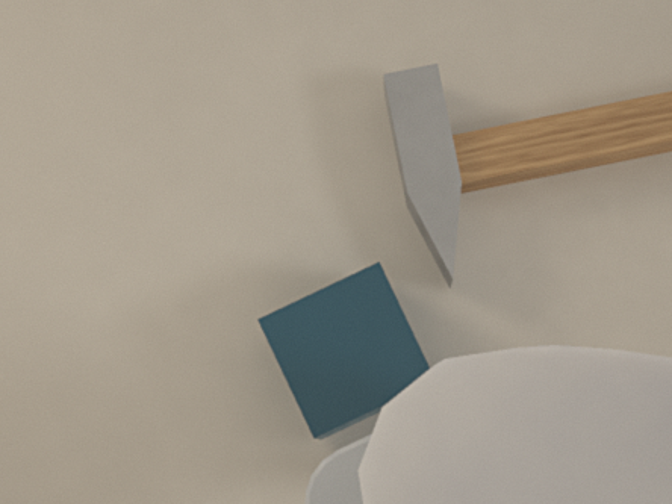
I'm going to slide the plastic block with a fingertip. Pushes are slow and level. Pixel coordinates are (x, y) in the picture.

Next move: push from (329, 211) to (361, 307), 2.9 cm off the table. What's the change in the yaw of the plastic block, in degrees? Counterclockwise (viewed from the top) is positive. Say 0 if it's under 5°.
-8

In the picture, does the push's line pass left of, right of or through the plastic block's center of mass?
Right of it

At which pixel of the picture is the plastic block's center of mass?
(349, 354)
